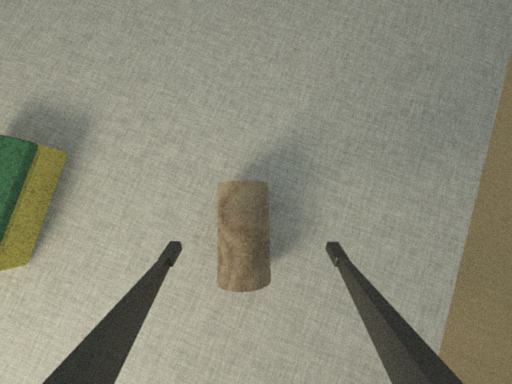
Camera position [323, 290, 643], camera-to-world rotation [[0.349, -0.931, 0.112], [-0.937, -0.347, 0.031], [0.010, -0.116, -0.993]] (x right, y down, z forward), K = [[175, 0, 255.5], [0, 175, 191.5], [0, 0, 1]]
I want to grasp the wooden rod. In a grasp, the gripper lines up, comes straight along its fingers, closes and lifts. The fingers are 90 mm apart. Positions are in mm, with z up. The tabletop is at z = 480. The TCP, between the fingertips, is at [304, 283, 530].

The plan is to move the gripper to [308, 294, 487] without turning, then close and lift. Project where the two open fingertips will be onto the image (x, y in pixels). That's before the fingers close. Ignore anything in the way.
[192, 226] and [294, 226]

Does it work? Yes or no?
Yes
